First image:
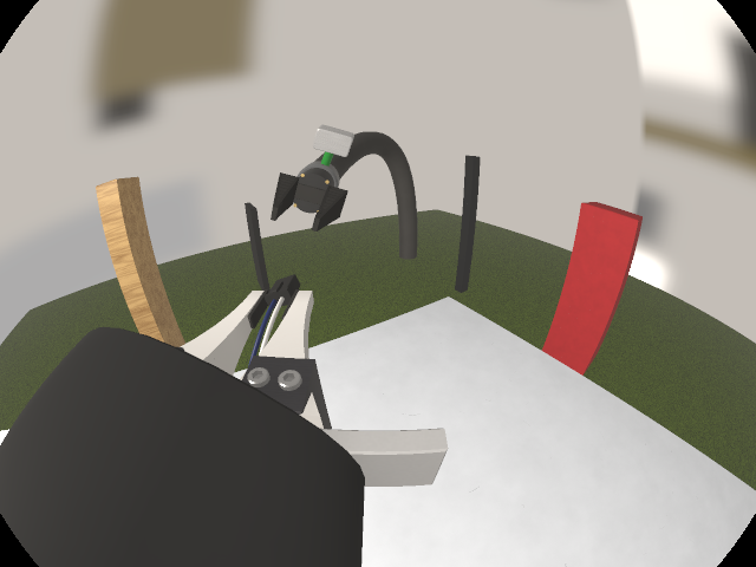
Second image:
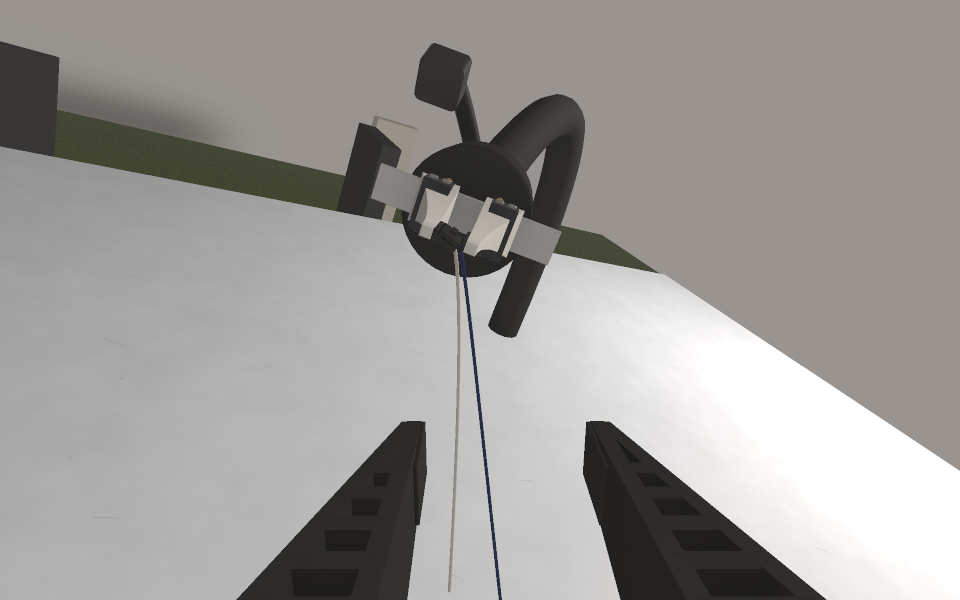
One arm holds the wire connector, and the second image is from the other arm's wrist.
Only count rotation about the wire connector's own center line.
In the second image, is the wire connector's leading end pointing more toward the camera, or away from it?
toward

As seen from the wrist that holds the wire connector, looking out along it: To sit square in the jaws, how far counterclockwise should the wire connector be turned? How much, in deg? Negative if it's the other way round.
-18
